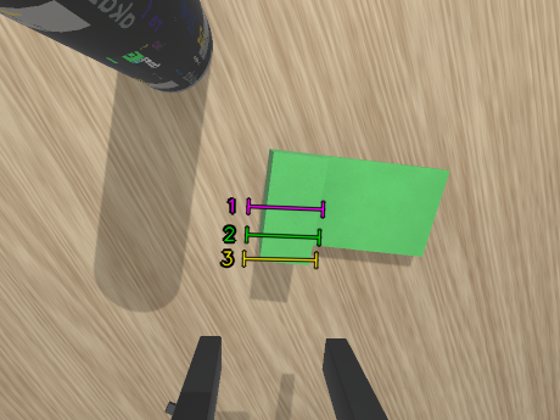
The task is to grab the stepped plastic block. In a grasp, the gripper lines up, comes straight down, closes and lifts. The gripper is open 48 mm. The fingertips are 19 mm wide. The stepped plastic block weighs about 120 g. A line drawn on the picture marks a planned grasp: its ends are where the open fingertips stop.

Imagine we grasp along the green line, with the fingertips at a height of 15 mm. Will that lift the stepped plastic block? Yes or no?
Yes
